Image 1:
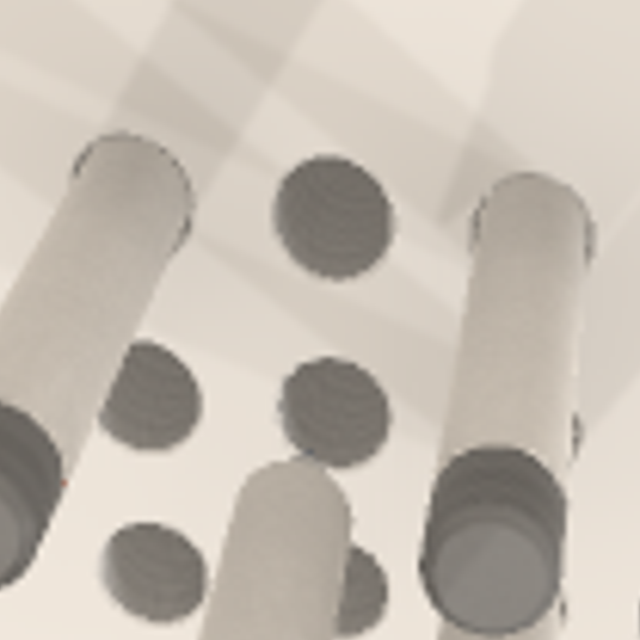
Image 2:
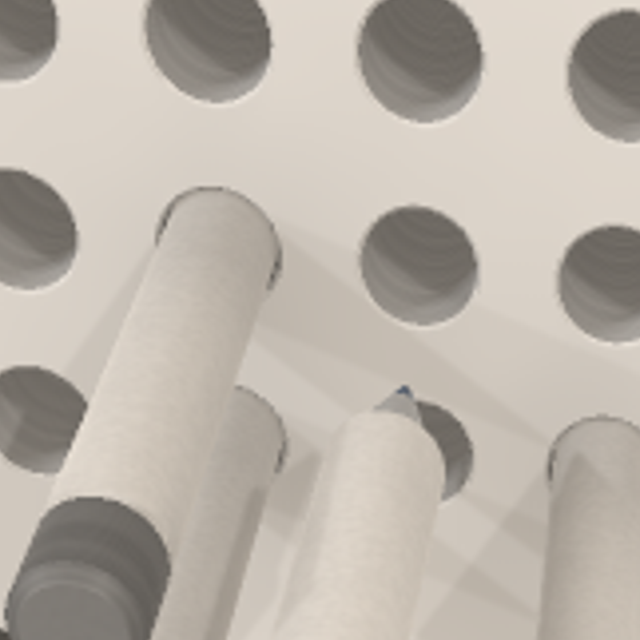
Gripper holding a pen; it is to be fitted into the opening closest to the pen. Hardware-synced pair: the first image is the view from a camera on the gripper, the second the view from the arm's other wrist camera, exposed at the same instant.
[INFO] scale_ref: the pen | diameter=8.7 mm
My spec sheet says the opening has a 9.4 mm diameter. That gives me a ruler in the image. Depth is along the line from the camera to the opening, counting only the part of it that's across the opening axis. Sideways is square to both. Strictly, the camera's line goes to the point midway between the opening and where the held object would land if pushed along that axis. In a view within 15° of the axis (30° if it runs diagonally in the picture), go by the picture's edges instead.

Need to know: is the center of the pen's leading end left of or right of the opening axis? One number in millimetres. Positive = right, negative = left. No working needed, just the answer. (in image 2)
1.0

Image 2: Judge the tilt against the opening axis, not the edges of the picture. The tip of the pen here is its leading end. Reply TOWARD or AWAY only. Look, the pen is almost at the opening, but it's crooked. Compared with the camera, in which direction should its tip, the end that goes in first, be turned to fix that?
AWAY

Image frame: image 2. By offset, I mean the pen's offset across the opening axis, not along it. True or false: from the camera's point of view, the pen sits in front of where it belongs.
False
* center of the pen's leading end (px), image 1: (307, 454)
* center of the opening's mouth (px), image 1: (333, 415)
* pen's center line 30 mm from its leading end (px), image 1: (269, 626)
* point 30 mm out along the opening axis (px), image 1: (290, 576)
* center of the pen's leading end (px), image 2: (404, 391)
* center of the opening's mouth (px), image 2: (418, 269)
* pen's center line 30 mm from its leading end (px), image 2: (352, 595)
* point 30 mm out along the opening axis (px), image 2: (381, 438)
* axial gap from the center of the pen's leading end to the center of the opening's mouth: 15.4 mm
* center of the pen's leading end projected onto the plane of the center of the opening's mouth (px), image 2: (422, 308)
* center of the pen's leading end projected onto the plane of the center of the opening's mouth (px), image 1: (329, 377)

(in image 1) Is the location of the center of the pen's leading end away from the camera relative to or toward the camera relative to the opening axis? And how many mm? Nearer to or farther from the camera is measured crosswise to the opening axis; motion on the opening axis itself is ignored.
toward, 2.9 mm

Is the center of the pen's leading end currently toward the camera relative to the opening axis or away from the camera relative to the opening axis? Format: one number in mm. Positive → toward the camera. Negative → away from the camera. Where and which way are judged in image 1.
2.9
